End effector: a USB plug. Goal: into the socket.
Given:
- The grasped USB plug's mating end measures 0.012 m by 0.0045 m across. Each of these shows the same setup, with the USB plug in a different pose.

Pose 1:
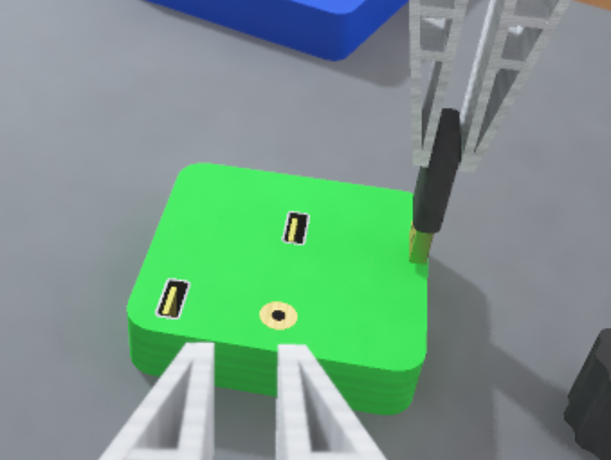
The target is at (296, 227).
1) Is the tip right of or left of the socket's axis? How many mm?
right, 33.4 mm
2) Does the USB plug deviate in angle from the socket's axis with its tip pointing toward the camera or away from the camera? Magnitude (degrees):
0°
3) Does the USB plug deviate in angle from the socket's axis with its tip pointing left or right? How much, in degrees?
0°
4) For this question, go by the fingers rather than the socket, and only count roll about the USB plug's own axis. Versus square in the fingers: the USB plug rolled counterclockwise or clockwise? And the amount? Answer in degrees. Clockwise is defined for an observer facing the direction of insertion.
0°

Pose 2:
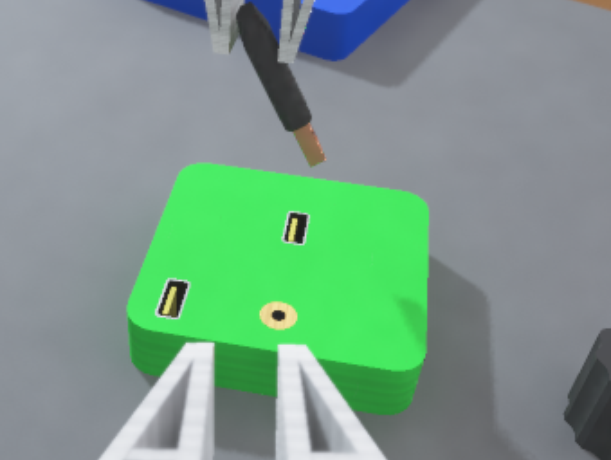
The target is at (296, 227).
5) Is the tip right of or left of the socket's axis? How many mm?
right, 2.4 mm
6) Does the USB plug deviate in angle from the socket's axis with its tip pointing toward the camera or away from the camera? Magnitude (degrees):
toward, 1°
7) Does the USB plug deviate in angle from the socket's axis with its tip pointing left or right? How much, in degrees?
right, 29°
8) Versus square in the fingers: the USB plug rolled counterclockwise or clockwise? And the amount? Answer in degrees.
counterclockwise, 19°

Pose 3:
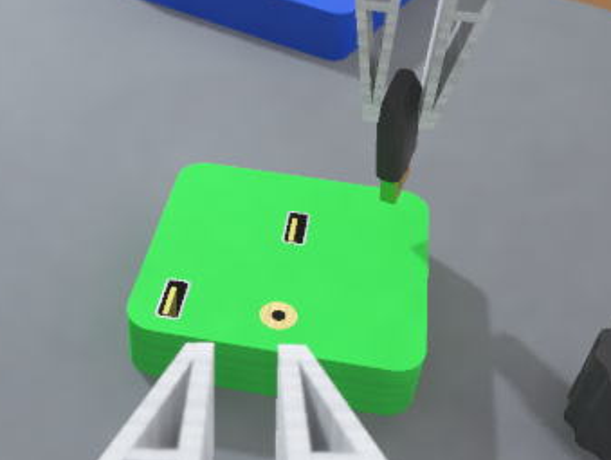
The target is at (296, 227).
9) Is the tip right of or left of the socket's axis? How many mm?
right, 24.9 mm
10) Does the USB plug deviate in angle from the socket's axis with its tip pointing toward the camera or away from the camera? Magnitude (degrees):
away, 18°
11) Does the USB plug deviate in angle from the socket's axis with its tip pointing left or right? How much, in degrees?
right, 6°
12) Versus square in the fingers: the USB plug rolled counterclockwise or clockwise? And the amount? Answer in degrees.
clockwise, 15°

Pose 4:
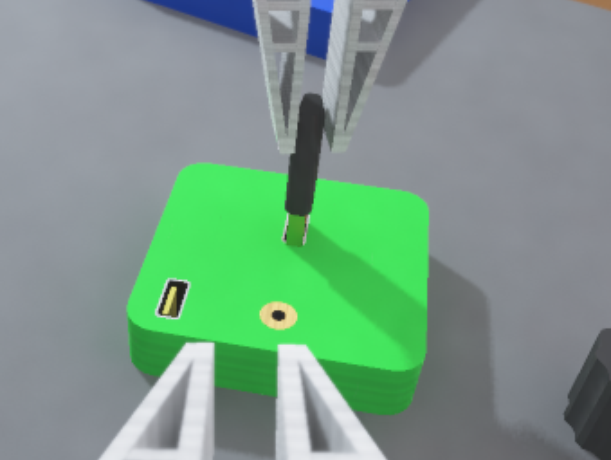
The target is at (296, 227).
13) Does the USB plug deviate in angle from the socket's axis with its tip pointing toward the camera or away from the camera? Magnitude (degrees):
0°
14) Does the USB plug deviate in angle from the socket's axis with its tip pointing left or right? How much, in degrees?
0°
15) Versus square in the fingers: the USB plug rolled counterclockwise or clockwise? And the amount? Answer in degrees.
clockwise, 15°

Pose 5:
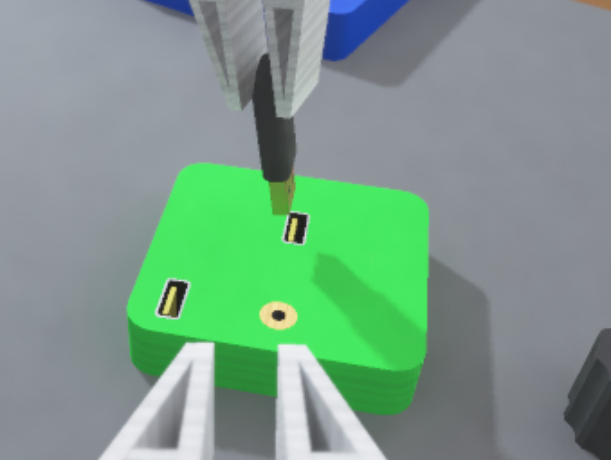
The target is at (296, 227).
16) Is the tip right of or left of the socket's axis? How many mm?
left, 4.0 mm
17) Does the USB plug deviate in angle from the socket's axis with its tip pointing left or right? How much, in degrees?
right, 10°
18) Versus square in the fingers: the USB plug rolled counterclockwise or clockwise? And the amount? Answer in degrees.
counterclockwise, 16°

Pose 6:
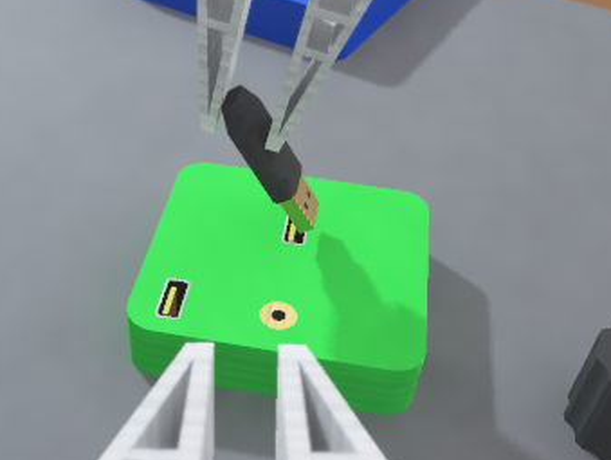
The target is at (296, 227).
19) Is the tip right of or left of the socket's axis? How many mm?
right, 3.4 mm
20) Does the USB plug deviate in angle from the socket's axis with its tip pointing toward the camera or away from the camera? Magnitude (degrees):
toward, 3°
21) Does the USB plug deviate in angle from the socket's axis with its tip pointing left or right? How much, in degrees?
right, 34°
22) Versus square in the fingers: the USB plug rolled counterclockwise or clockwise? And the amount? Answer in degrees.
0°

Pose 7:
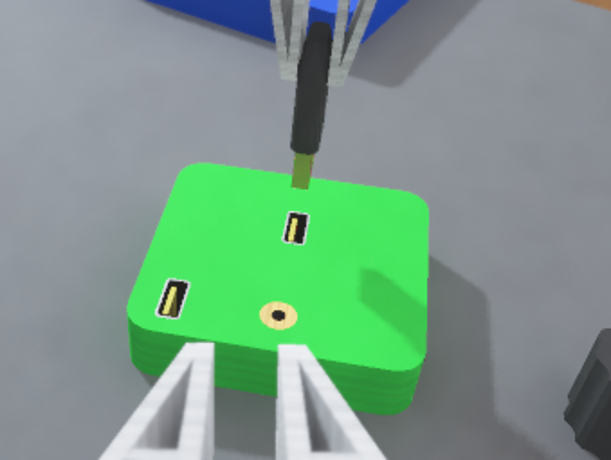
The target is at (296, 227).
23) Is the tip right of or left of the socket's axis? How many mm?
0.0 mm
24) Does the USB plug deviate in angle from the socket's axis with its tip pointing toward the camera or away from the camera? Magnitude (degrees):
0°
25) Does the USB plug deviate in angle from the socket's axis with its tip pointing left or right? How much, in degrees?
0°
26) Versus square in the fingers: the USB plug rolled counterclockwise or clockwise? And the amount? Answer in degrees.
0°

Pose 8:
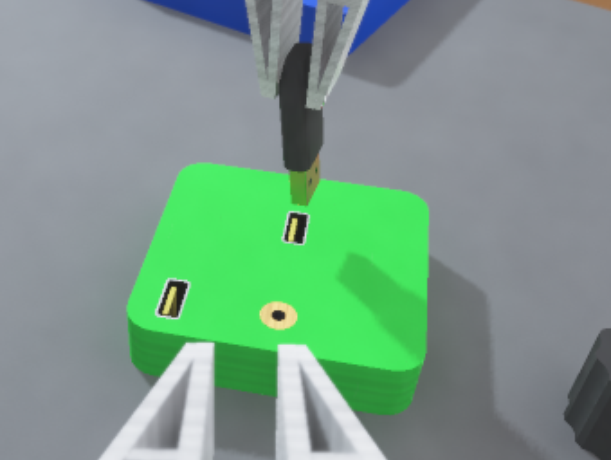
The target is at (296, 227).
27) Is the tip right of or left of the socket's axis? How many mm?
right, 1.5 mm
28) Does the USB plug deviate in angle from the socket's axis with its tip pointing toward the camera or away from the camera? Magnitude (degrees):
0°
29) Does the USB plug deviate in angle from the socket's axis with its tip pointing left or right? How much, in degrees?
right, 8°
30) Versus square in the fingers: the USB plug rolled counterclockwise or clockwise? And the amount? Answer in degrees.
0°
